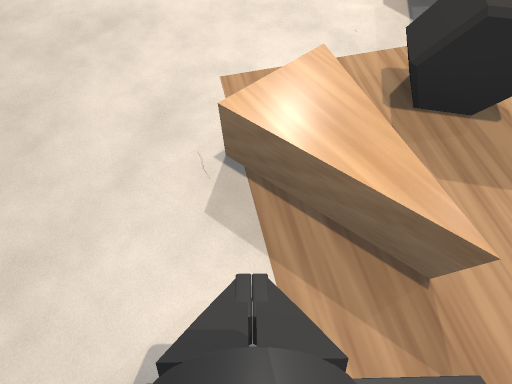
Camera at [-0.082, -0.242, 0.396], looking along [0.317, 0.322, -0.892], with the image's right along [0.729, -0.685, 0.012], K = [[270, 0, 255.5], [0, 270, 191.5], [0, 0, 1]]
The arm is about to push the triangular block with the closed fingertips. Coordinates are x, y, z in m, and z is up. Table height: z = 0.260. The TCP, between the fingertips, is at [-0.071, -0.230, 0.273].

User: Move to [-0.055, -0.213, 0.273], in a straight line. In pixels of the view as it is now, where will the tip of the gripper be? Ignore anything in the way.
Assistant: [252, 234]

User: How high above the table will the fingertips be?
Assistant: 0.013 m

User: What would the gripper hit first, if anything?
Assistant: Nothing
